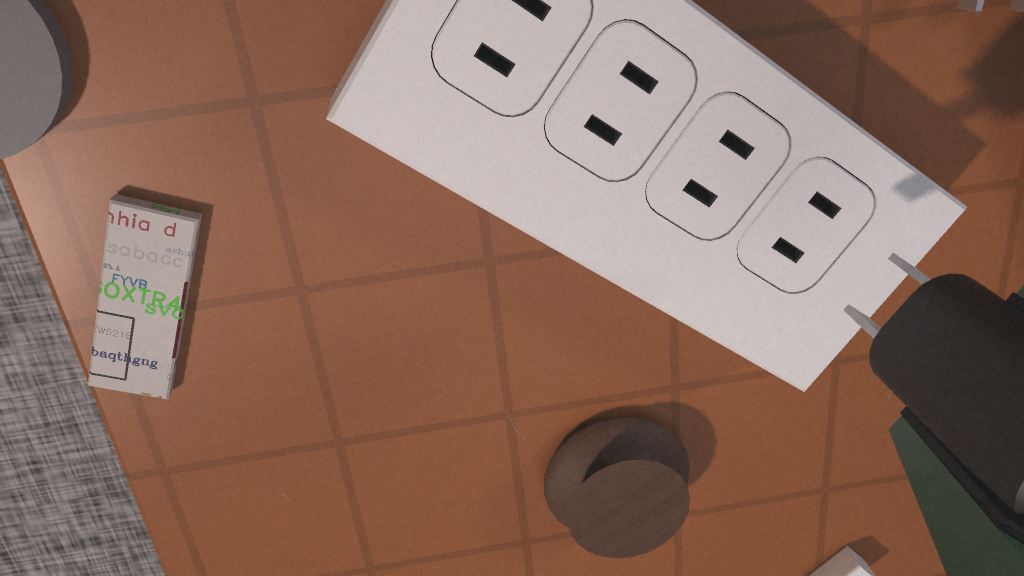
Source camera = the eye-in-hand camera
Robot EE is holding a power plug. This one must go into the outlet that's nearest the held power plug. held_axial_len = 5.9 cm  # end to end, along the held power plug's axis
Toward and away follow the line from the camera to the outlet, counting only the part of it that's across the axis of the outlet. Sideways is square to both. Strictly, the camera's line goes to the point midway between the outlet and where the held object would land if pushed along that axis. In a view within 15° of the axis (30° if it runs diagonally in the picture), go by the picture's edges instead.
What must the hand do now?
It's lined up and straight, so guide it straight in.
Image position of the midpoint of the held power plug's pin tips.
x=877, y=288
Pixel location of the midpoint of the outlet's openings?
x=806, y=228
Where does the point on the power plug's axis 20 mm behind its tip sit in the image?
x=938, y=338
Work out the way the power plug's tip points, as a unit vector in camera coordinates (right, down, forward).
[-0.13, -0.44, 0.89]
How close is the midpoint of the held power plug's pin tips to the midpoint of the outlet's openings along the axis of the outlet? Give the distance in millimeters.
30.7 mm
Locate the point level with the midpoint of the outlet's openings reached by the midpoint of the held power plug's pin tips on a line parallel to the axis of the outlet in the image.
x=807, y=228
